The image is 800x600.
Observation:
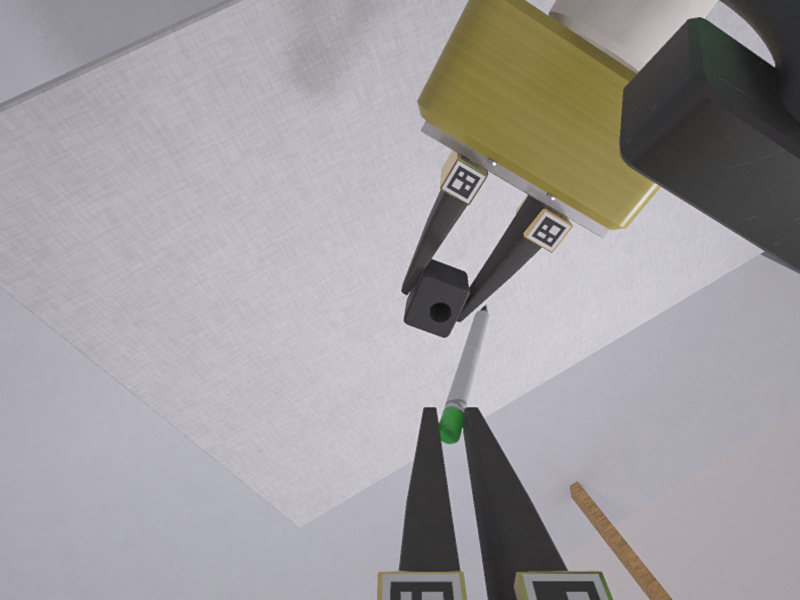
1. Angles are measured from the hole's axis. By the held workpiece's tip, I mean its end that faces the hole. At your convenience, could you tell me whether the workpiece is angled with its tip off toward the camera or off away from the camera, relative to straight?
Away

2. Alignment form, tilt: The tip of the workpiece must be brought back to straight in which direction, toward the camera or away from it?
The tip must be brought back 5° toward the camera.

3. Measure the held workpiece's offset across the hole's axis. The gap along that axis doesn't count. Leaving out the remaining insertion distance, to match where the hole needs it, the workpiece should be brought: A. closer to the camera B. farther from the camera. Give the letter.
B

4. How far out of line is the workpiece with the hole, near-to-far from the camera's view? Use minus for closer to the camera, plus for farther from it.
-6 mm

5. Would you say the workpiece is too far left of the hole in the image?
No

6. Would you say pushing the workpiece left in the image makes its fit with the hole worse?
No

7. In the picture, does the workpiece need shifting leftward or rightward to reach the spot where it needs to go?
It needs shifting leftward.

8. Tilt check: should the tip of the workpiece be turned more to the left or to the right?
left

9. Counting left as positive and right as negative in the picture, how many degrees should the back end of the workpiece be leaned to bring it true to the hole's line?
-11°

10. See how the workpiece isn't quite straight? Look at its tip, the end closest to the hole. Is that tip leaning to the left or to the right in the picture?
Right
